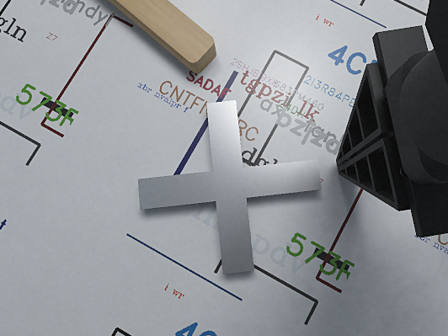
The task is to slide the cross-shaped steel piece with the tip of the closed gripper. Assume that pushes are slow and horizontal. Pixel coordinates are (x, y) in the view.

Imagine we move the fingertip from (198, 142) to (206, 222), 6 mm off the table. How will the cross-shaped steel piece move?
It slides, and turns counterclockwise by about 30° (seen from above).
